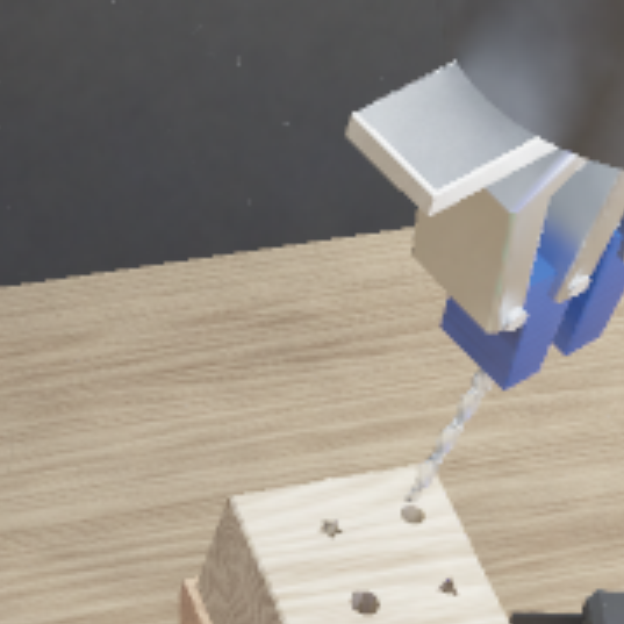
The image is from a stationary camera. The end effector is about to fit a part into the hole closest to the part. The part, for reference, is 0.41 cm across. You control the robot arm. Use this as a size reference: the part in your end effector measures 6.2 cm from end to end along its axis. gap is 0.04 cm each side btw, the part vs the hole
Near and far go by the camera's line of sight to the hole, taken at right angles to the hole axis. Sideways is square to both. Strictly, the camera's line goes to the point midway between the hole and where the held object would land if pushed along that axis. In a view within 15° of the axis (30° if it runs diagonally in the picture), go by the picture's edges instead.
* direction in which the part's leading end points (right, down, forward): [-0.21, 0.63, 0.75]
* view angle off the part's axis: 50°
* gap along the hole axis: 2 mm
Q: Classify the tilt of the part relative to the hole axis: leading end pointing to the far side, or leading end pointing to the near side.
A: near side
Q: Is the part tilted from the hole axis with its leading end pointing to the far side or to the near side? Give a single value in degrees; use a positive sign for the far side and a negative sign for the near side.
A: -9
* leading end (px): (410, 498)
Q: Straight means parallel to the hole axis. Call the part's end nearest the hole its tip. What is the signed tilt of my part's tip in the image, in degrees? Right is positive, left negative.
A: -5°
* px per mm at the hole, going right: 4.9
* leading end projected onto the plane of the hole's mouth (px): (407, 504)
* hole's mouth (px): (412, 514)
